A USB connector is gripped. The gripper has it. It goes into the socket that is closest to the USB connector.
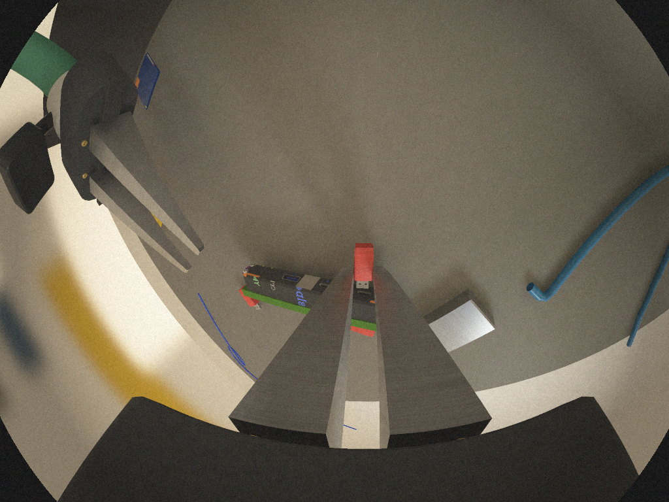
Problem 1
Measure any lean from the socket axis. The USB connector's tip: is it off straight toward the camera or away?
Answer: Toward, by 7.2°.

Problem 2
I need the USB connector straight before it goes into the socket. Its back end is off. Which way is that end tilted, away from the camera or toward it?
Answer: Away from the camera.

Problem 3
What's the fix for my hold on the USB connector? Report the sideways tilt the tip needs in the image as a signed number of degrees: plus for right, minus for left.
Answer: 2.1°

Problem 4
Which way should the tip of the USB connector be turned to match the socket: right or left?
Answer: Right
